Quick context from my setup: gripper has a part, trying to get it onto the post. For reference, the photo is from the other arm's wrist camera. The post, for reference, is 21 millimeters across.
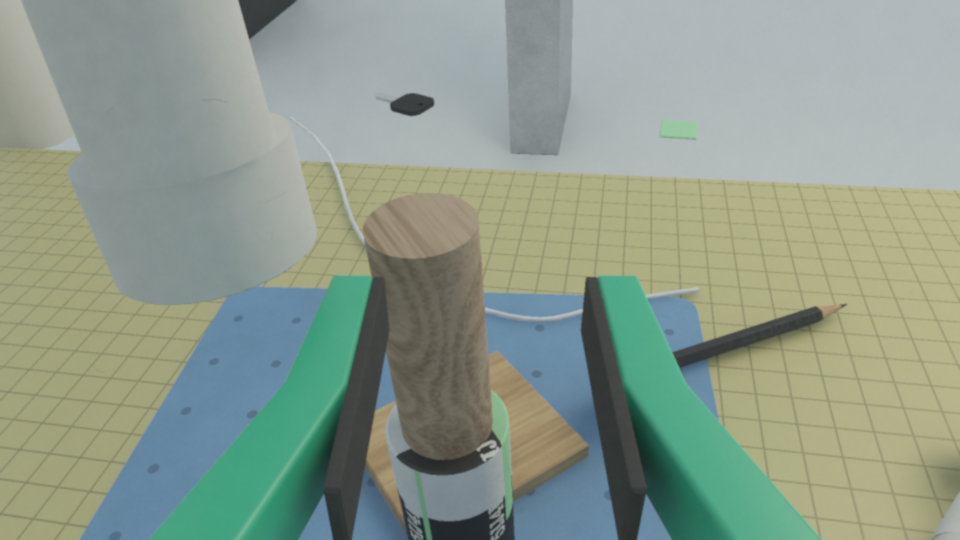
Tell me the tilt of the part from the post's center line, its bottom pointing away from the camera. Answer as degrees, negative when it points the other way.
-8
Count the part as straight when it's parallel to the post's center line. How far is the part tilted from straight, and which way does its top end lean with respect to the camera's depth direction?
8 degrees, top end away from the camera
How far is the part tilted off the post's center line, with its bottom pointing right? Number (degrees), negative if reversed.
0
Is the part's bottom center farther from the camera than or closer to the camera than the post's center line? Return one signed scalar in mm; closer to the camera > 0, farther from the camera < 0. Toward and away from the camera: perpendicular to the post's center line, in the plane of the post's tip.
12.2
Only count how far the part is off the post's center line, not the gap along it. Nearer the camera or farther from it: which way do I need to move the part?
Farther from it.
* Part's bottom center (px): (219, 251)
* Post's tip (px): (420, 223)
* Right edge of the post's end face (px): (476, 211)
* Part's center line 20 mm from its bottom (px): (175, 122)
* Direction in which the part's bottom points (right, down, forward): [0.10, 0.85, 0.51]
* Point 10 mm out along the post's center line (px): (414, 175)
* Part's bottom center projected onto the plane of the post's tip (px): (238, 306)
